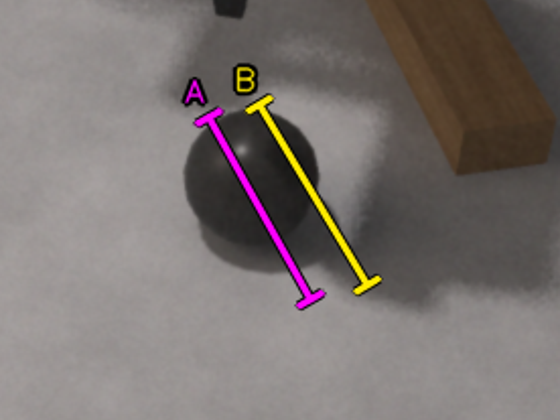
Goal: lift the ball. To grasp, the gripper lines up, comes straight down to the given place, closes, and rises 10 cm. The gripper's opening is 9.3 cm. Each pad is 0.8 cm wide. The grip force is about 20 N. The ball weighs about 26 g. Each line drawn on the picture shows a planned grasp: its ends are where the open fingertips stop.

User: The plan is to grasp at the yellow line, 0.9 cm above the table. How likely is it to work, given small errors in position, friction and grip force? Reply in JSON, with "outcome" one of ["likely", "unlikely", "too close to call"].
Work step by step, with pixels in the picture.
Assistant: Open fingertips: (259, 104) and (367, 285)
Way in: clear.
The fingers overlap it by 2.5 cm from their tips.
They only catch its edge, so the first finger pushes it aside.
Answer: {"outcome": "unlikely"}
